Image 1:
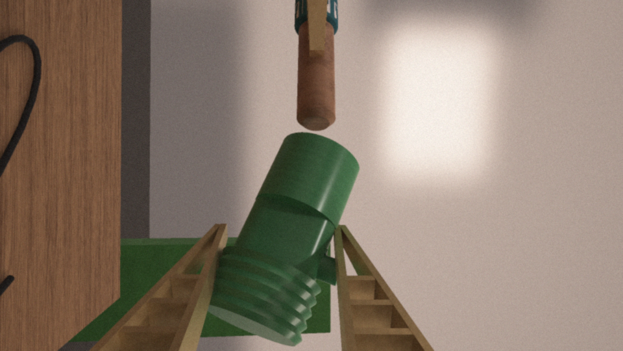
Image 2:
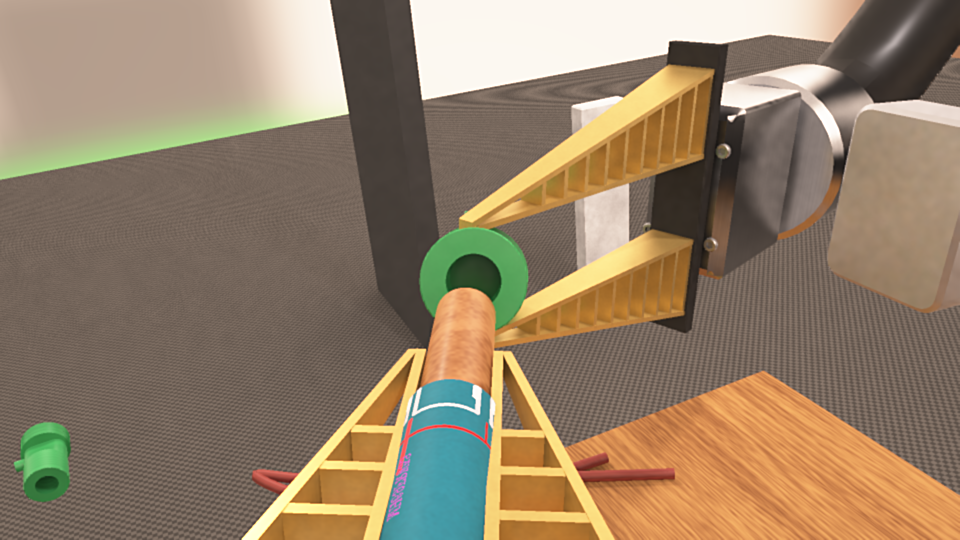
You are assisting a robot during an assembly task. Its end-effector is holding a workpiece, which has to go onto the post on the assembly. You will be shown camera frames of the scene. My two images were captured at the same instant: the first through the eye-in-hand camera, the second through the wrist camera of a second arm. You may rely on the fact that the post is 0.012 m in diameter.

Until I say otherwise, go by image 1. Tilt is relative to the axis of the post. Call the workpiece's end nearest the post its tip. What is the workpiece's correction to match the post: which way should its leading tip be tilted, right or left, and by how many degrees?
Left, 21 degrees

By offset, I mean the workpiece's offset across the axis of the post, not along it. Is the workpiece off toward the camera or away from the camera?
toward the camera

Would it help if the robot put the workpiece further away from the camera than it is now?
Yes

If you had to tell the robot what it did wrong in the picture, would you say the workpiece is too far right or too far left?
I'd say it's too far right.

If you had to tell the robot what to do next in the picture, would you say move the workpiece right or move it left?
I'd say move it left.
